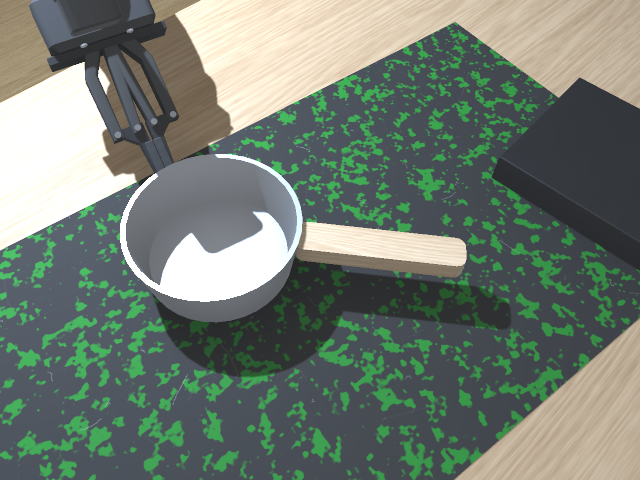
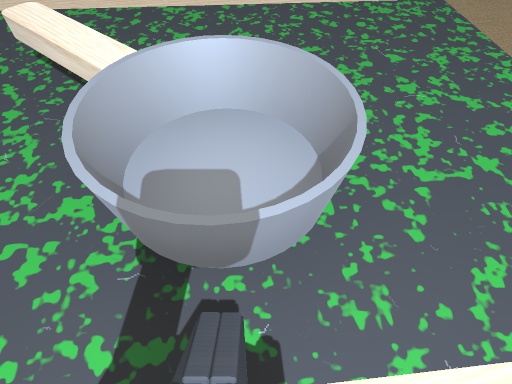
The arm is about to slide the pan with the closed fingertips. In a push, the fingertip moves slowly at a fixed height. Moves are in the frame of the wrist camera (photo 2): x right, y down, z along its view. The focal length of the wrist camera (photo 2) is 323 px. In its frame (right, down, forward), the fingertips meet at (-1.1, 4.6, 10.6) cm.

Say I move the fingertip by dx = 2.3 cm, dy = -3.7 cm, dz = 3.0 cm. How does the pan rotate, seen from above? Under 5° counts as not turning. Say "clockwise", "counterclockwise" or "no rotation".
counterclockwise

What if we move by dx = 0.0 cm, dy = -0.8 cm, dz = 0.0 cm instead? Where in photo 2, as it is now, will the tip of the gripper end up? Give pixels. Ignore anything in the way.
(221, 309)

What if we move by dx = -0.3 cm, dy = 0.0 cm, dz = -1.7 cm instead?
(201, 359)

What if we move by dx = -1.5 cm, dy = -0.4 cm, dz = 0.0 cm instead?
(175, 319)

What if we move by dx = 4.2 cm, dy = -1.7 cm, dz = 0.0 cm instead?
(348, 279)
